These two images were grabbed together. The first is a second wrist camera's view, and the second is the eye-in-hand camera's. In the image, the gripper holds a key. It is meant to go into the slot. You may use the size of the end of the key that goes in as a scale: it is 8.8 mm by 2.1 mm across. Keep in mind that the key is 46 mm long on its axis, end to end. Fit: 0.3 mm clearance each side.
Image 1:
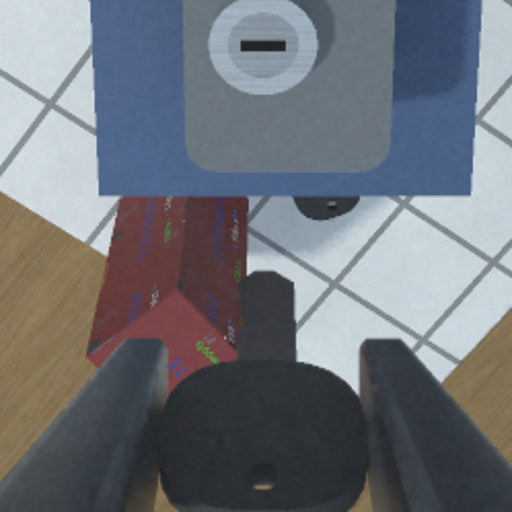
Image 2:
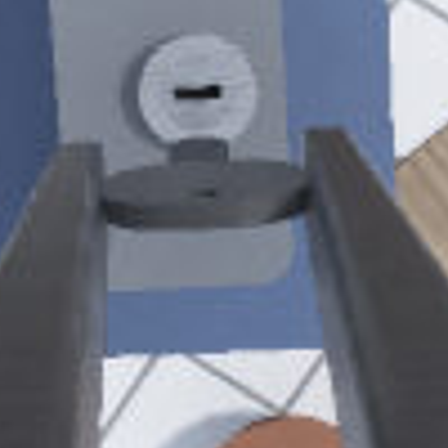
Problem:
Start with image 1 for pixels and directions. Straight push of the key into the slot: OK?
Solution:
No. Move the key 4.0 mm to the near side. Then push it straight in.
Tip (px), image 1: [264, 276]
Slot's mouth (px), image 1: [263, 45]
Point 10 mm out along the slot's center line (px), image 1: [263, 66]
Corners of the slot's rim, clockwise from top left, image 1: [240, 39], [285, 39], [285, 51], [240, 51]
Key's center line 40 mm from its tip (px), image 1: [262, 483]
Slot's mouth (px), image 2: [197, 93]
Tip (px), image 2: [199, 144]
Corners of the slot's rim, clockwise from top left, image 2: [173, 88], [221, 85], [222, 98], [174, 101]
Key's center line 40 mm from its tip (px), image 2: [204, 205]
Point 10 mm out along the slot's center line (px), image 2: [198, 101]
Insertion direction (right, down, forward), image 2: [0.11, -0.18, 0.98]
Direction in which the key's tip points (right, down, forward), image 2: [0.11, -0.18, 0.98]
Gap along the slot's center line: 74.2 mm
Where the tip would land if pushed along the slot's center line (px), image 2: [195, 73]
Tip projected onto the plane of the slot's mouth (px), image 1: [264, 63]
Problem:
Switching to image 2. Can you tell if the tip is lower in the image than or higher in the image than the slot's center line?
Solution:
Higher
